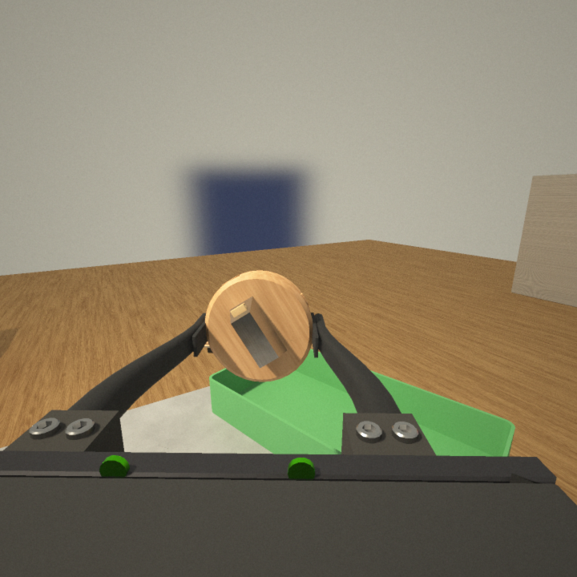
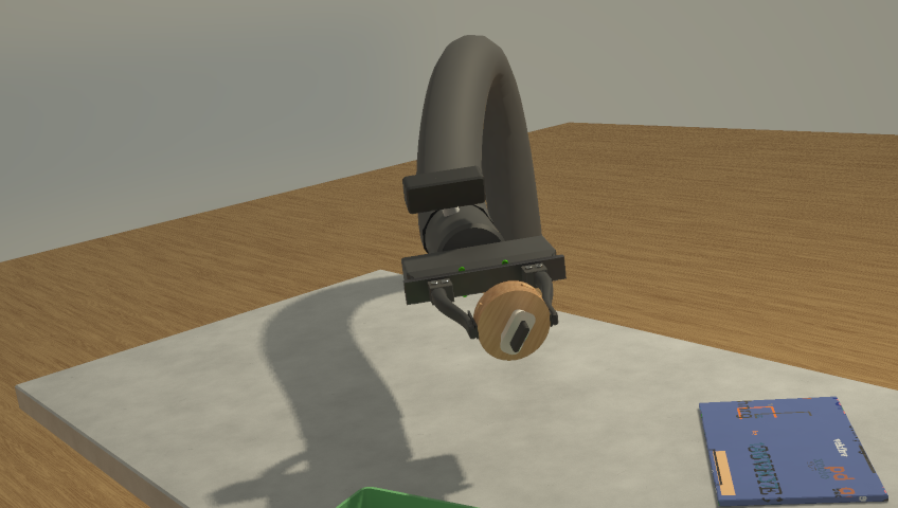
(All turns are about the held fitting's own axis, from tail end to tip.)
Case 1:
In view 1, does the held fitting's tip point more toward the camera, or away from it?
away
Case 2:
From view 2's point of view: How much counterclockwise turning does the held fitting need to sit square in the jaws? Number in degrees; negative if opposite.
32
